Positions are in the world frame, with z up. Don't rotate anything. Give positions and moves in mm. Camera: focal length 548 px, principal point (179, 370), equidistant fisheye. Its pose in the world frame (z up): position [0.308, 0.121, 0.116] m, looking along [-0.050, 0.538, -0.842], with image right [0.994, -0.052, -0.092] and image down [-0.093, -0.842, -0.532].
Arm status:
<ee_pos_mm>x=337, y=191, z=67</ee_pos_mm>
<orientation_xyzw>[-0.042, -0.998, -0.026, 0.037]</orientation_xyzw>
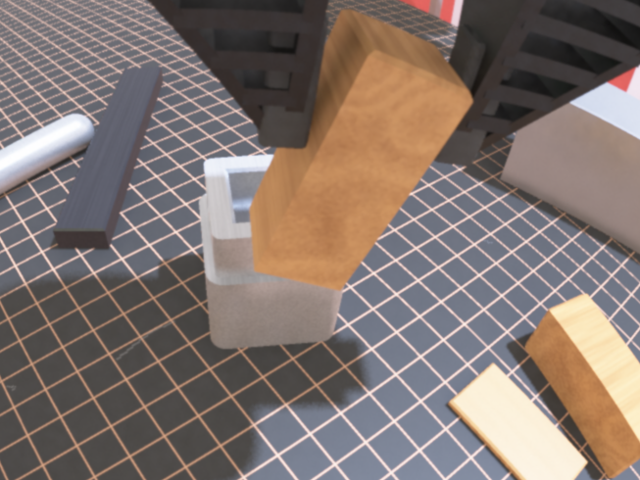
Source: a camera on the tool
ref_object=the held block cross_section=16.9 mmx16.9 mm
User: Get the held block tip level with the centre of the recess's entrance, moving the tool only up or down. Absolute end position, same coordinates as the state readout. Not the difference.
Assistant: x=337, y=191, z=62
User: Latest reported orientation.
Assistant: [-0.042, -0.998, -0.026, 0.037]
